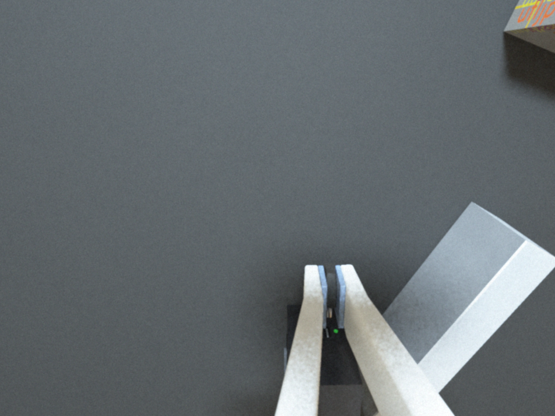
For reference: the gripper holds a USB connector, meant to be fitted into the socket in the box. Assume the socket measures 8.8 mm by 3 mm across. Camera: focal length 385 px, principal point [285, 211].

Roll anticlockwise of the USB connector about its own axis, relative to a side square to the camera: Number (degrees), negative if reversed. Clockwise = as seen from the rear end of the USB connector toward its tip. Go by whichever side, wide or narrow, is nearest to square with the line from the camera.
8
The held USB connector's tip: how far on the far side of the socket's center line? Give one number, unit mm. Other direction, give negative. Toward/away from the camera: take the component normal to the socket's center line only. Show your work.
Tip at [328, 312], socket at [327, 331]
Gap along the axis ≈ 10.4 mm
Pushed straight in, it lands at [327, 330]
Its miss has a component of 1.2 px further from the camera
Scale that way ≈ 1.29 px/mm
Offset = 1.2 / 1.29 = 0.9 mm
So: 0.9
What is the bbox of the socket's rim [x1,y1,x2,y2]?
[323, 326, 331, 337]
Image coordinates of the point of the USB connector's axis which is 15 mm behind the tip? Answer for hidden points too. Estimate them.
[329, 286]
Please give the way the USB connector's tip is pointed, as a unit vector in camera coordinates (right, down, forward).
[0.01, 0.93, 0.36]
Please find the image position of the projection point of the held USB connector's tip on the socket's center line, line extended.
[327, 314]
